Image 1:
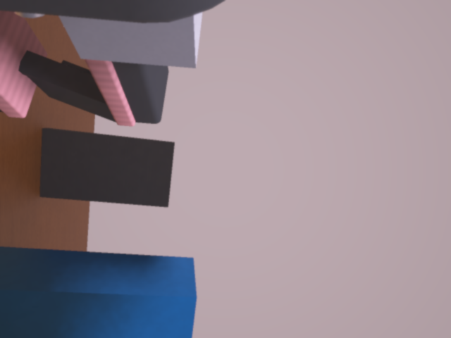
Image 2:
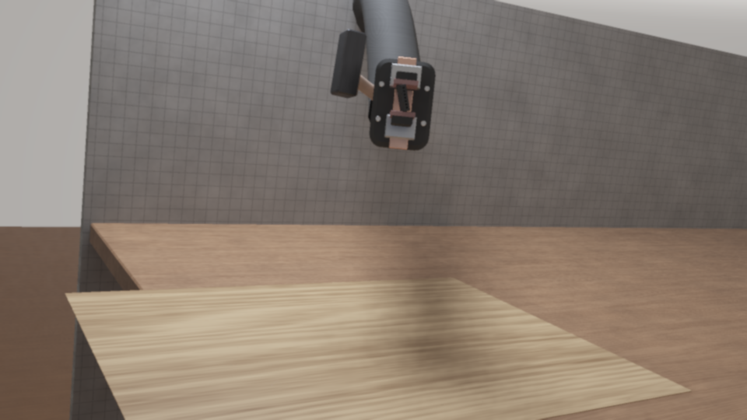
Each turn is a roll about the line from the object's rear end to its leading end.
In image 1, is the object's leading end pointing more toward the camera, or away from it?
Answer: away

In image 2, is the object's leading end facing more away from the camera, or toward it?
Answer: toward

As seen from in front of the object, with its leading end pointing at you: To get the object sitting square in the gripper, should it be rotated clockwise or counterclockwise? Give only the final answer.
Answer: clockwise
